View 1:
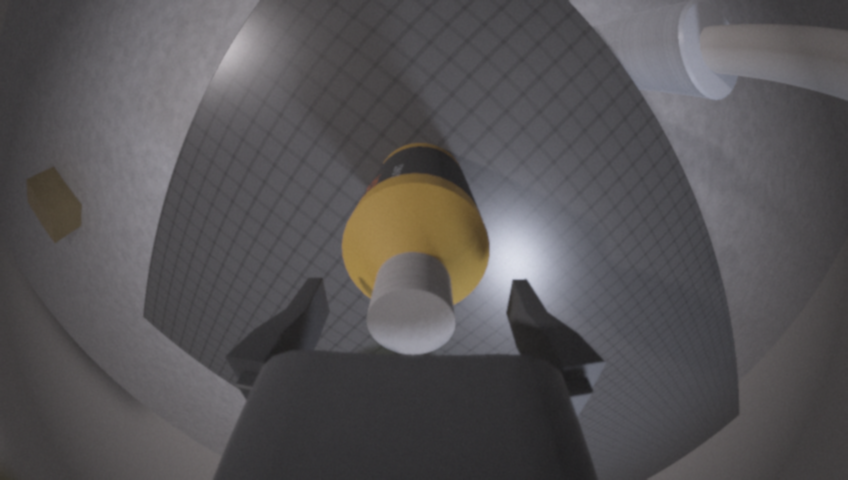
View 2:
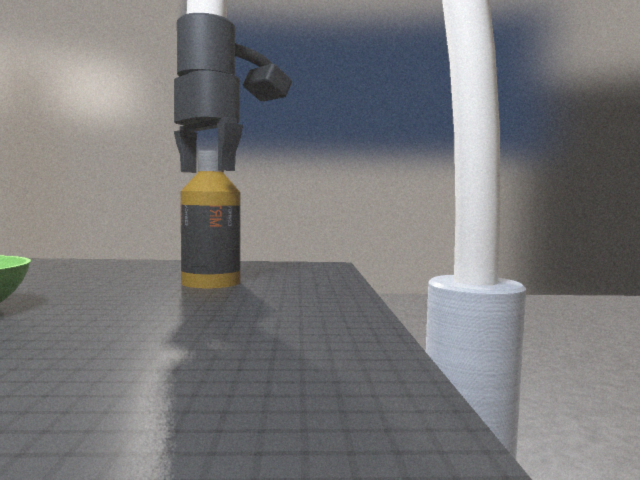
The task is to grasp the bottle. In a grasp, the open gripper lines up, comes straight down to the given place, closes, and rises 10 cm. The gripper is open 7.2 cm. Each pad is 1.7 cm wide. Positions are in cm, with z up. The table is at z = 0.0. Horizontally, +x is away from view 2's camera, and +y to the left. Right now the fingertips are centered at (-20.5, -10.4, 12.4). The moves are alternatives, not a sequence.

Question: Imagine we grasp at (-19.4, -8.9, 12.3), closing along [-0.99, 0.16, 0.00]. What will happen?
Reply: It slips out as the fingers close.

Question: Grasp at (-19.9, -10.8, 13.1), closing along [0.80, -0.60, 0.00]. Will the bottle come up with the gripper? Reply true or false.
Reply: true

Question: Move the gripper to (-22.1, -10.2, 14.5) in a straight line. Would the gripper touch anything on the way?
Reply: No

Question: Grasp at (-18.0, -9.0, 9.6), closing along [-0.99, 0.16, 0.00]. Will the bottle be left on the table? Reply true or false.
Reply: true

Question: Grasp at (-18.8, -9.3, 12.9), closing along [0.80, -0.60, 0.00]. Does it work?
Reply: No.

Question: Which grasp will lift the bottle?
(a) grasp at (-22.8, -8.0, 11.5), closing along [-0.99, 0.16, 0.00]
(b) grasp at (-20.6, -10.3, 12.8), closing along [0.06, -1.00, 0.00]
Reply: (b)

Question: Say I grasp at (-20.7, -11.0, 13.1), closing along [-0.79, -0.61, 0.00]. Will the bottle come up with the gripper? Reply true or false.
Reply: true

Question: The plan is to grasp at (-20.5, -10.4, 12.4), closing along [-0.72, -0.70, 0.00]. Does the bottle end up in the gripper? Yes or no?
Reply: Yes

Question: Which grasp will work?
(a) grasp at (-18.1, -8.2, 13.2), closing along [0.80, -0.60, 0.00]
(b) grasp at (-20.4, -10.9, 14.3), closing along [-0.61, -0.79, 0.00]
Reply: (b)

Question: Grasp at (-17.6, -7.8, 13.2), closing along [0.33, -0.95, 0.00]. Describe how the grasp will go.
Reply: The fingers miss it, and close on air.
